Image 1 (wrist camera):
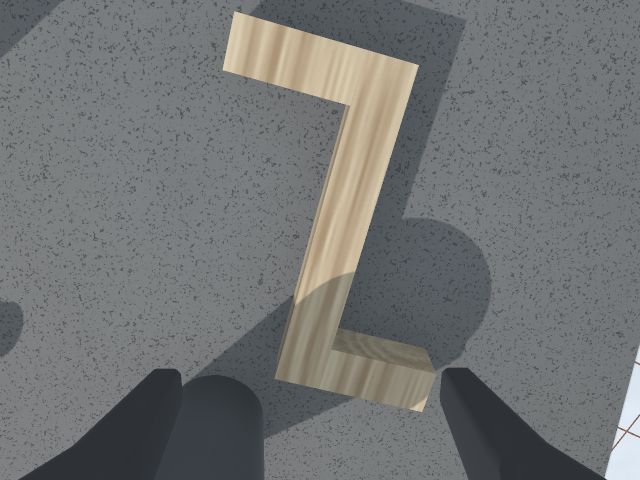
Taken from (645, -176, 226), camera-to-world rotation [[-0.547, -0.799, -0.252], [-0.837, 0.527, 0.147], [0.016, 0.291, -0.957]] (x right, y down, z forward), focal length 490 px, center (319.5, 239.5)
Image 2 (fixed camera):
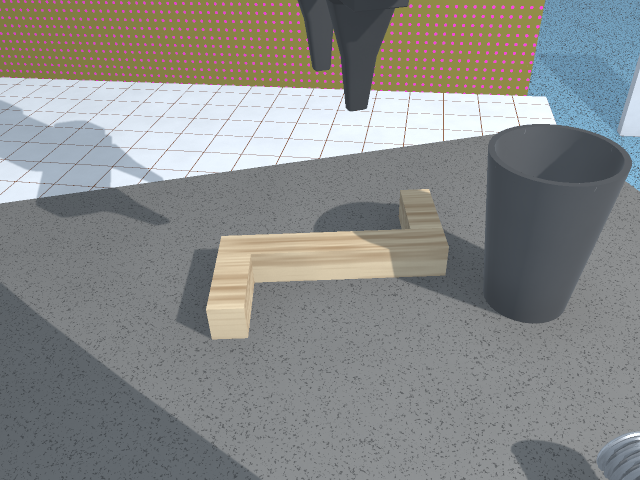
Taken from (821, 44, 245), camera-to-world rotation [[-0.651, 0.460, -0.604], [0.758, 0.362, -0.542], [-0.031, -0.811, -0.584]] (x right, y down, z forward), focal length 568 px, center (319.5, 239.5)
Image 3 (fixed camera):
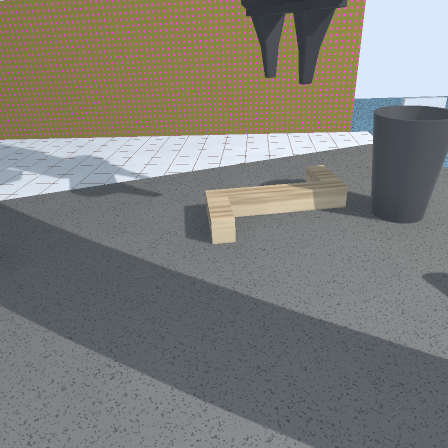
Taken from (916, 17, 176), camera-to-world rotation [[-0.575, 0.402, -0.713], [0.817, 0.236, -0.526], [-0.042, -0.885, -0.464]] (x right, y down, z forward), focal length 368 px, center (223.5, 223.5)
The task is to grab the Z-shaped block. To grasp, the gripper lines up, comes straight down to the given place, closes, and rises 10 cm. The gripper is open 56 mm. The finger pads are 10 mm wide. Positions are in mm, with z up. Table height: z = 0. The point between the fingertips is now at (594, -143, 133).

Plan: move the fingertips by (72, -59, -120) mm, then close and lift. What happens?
A finger hits the Z-shaped block on the way in.

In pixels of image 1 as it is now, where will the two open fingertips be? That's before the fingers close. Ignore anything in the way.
(264, 7) and (405, 9)

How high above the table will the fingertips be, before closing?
13 mm

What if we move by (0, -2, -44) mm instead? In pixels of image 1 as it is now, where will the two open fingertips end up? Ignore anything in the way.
(225, 298) and (411, 298)

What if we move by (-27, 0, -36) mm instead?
(267, 380) and (452, 379)

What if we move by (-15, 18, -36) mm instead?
(195, 382) and (382, 382)

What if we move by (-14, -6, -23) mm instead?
(257, 364) and (466, 363)

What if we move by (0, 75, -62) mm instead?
(60, 387) and (216, 386)

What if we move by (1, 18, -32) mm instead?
(157, 347) and (355, 347)
